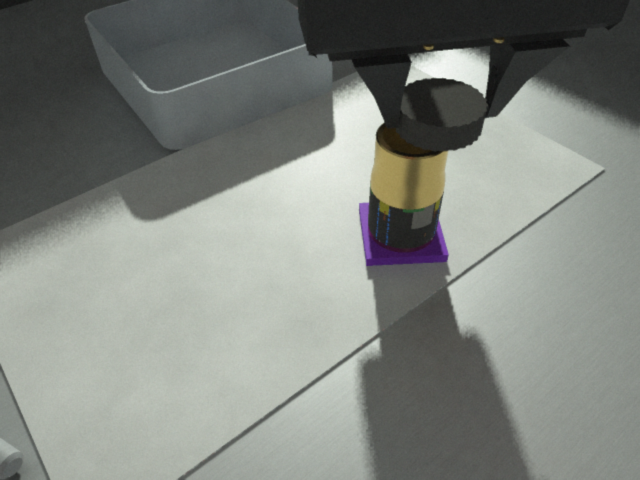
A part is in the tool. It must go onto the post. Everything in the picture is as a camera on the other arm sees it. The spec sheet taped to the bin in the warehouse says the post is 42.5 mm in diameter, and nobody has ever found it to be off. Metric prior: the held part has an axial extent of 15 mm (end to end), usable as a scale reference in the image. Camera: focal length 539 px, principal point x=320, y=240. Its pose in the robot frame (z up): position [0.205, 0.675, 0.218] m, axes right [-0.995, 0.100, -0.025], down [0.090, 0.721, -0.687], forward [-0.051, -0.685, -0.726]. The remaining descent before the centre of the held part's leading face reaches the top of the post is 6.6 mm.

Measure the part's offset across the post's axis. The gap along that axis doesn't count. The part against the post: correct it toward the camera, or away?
toward the camera
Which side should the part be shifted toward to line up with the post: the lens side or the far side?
the lens side
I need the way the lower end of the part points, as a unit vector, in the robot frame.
[0.00, 0.00, -1.00]
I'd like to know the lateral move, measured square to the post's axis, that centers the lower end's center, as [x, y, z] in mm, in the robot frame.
[13.1, -1.2, 0.0]
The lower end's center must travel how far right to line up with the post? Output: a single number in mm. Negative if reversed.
-12.9
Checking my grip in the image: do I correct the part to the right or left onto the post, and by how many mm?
Left, 12.9 mm
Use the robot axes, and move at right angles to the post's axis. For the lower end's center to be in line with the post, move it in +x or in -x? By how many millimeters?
13.1 mm +x
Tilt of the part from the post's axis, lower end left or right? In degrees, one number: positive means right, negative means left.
0
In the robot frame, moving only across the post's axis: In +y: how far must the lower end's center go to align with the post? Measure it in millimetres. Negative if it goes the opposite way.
-1.2
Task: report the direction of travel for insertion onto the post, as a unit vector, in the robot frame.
[0.00, 0.00, -1.00]
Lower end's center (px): x=437, y=124
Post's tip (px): x=412, y=135
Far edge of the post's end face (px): x=416, y=115
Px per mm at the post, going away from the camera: 1.0
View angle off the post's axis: 55°
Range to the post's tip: 31.9 cm
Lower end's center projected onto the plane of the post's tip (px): x=435, y=134
